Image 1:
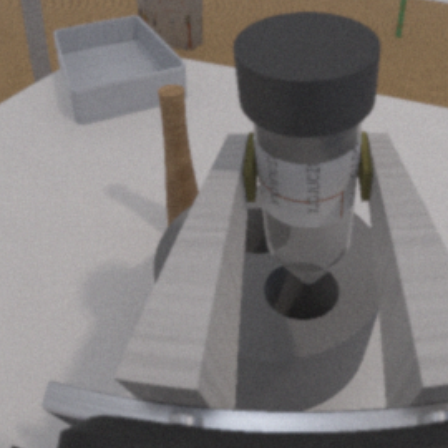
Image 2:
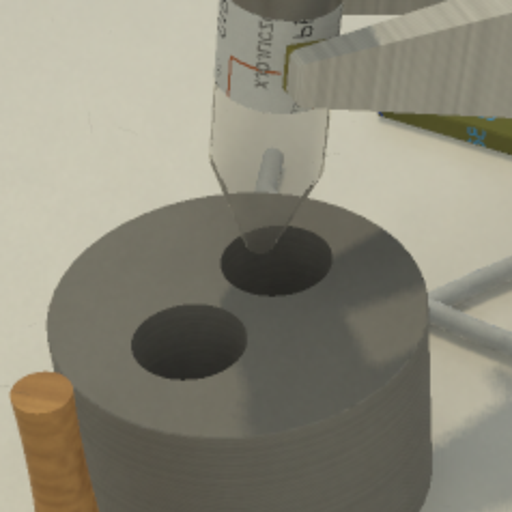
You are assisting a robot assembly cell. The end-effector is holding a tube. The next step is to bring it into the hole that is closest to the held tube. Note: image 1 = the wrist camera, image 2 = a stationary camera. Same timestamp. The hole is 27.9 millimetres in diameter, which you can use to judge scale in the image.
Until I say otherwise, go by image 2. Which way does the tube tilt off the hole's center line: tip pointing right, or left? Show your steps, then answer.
Tip at (259, 244)
50 mm back along its center line: (275, 66)
If it were straight, that would be at (241, 64)
The difference has a component of 33.7 px right
At about 4.41 px/mm, that's 33.7 / 4.41 = 7.6 mm
Its top leans asin(7.6 / 50) = 9° that way, so its tip points left
So: left

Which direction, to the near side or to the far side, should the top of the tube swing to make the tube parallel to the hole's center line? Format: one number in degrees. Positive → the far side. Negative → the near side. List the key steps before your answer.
If it were straight, the tube would be seen about 53° from end-on
It's seen about 52° from end-on
Its top leans 53 - 52 = 1° to the near side, so its tip points to the far side
So: 1

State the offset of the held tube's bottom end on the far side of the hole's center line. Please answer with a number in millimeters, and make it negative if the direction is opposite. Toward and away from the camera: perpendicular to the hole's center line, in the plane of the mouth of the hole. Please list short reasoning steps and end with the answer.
Image 2: tip at (259, 244), hole at (276, 260)
Image 1: tip at (308, 275), hole at (301, 289)
Let g be the gap along the axis, d the offset away from image 2's camera, and s the offset to the right in image 2
s ≈ -3.9 mm
In image 2 it looks 4.1 mm out along the axis: 0.79 g + 0.61 d = 4.1
In image 1 it looks 2.1 mm across the axis (right is positive): 0.96 d - 0.28 s = 2.1
Solving: g = 4.4 mm, d = 1.0 mm
So: 1.0
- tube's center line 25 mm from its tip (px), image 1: (308, 235)
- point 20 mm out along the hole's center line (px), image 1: (305, 253)
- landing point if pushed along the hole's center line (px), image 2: (260, 259)
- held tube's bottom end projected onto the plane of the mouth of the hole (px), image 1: (308, 283)

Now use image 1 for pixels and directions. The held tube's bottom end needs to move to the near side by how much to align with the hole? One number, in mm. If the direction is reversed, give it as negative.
3.4

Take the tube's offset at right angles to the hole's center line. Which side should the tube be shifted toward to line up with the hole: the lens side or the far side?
the lens side

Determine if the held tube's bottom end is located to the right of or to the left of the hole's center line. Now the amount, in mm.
2.1 mm right
